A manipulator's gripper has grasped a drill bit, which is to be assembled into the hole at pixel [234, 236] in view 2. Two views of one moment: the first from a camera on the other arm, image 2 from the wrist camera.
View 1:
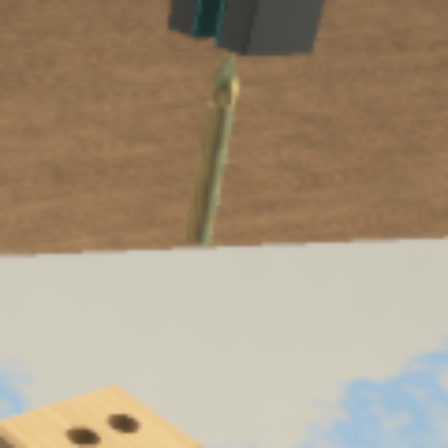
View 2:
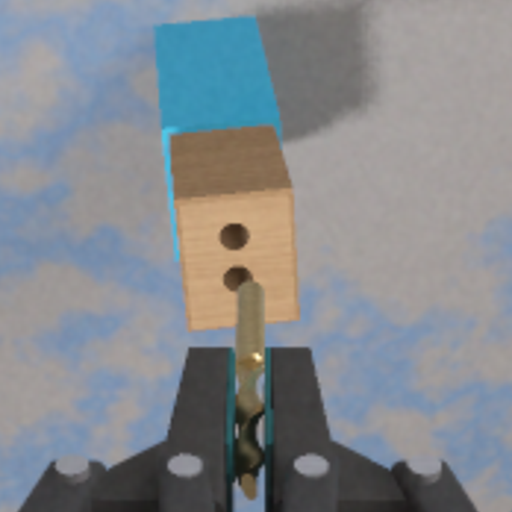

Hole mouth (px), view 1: [123, 423]
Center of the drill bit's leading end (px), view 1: [196, 242]
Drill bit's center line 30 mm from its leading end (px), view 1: [223, 85]
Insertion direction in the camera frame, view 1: [-0.21, 0.89, 0.41]
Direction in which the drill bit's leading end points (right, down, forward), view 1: [-0.15, 0.93, 0.35]
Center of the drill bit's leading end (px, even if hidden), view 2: [250, 291]
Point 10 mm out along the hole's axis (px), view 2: [237, 257]
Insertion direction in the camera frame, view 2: [-0.09, -0.54, 0.84]
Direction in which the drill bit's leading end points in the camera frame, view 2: [0.00, -0.54, 0.84]
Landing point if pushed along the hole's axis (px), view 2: [235, 207]
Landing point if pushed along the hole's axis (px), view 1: [151, 416]
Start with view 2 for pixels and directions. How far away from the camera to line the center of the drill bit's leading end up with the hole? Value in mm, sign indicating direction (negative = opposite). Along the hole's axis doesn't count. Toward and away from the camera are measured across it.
7.1
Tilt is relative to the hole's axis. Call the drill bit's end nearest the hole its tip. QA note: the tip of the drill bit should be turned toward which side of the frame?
Left
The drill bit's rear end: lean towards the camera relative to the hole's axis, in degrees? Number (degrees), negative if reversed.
1.1
